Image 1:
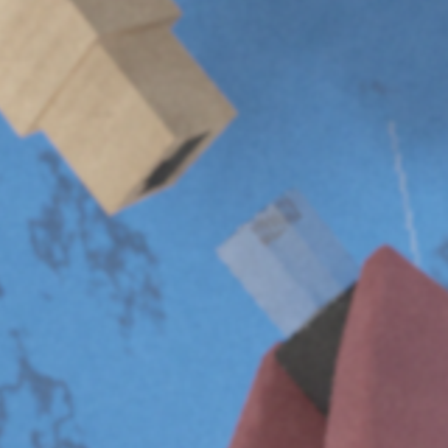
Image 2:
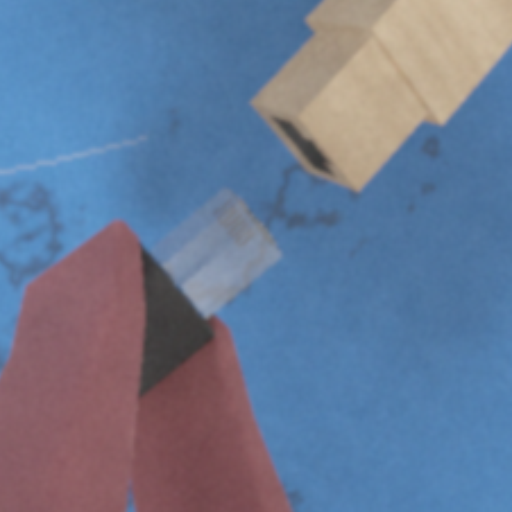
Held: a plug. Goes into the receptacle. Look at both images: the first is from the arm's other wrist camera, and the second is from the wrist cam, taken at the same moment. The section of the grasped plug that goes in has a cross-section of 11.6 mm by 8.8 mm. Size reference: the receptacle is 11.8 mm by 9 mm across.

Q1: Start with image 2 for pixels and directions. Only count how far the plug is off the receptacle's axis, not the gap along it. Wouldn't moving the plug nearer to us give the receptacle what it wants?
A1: Yes

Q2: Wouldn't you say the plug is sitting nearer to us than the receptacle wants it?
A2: No

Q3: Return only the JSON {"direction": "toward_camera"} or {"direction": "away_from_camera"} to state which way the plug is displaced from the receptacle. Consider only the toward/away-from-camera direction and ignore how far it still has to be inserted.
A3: {"direction": "away_from_camera"}

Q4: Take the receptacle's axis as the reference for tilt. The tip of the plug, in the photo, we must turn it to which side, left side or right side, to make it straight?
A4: left

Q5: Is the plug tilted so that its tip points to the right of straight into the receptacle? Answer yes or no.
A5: yes

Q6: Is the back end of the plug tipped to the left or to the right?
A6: left

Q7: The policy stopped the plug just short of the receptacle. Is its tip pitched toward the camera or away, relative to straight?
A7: Its tip is pitched toward the camera.

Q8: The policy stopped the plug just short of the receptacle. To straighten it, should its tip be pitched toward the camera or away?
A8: Its tip should be pitched away from the camera.

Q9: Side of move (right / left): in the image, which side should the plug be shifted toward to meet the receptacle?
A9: Left

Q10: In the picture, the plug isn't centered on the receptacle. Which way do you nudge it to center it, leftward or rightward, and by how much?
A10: Leftward, 2.3 mm

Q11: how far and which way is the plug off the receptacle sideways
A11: 2.3 mm right
